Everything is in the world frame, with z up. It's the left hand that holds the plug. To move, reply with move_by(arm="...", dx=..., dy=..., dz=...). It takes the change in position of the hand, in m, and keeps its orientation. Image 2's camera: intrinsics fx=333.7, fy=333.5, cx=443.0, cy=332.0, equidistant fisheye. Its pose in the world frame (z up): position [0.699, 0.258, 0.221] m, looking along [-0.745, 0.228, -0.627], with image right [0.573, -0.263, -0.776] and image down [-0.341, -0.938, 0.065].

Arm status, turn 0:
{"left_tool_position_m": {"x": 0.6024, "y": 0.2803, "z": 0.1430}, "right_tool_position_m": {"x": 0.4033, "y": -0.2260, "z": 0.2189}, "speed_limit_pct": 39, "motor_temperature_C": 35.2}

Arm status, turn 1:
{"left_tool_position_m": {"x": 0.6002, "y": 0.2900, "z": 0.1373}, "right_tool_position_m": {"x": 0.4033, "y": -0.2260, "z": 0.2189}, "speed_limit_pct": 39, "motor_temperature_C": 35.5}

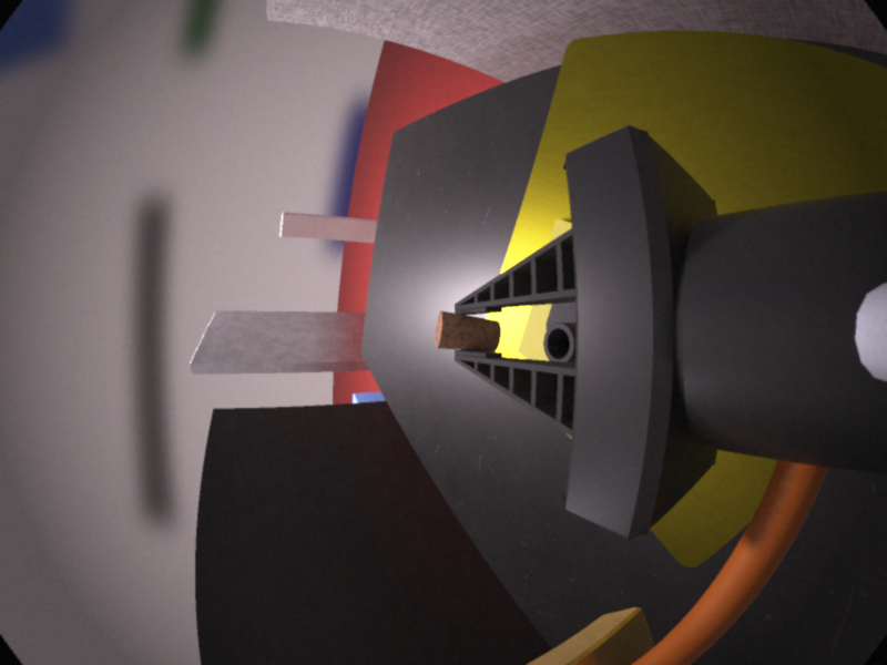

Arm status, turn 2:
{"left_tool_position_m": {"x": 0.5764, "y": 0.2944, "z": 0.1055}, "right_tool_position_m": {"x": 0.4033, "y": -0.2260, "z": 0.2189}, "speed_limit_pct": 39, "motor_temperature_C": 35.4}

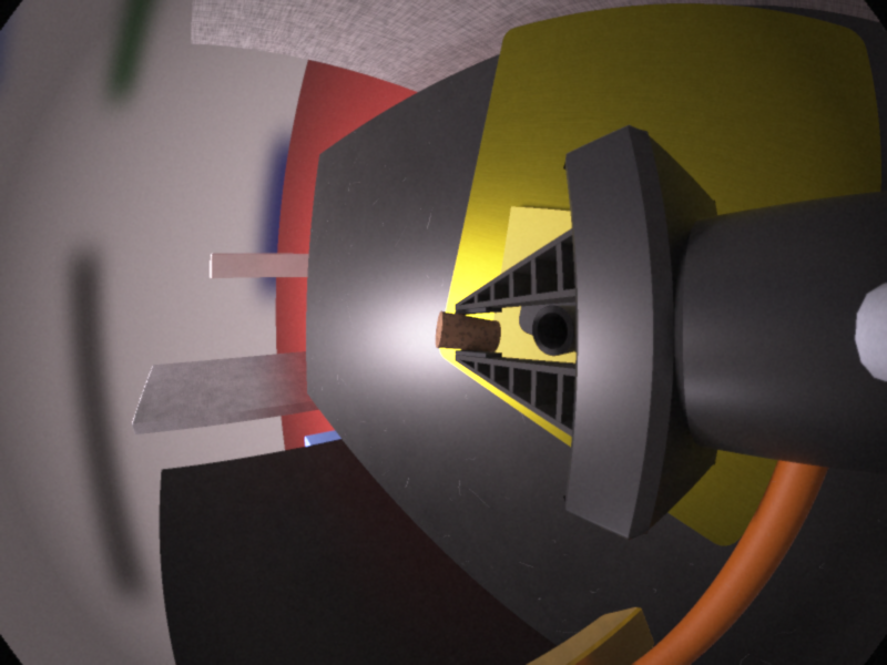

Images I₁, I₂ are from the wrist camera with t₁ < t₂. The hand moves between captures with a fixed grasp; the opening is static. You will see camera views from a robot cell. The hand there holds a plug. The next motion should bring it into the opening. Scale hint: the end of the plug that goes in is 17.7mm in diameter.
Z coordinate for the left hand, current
0.1055 m

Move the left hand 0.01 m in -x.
move_by(arm="left", dx=-0.0100, dy=0.0000, dz=0.0000)
